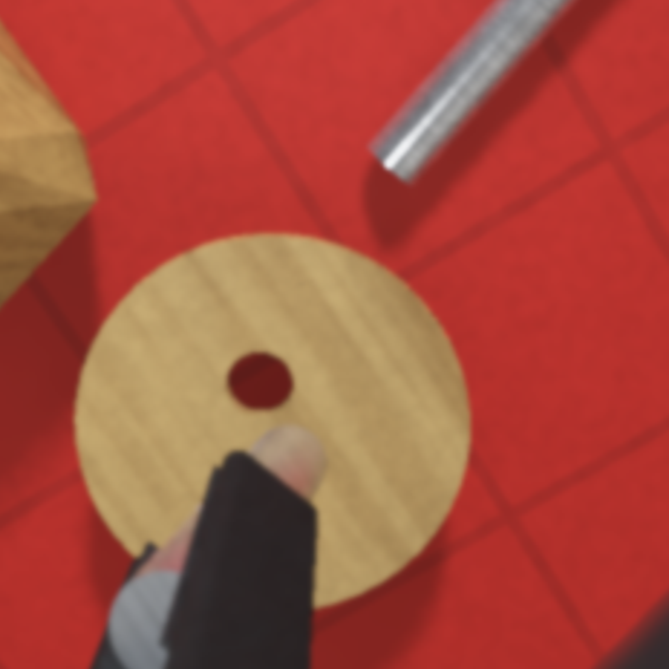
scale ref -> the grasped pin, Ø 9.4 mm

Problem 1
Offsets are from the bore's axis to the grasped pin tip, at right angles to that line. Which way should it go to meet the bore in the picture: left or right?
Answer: Left

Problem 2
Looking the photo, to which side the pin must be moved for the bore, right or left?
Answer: Left

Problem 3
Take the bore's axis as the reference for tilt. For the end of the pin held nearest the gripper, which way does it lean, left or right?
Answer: left

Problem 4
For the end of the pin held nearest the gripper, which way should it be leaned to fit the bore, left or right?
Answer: right
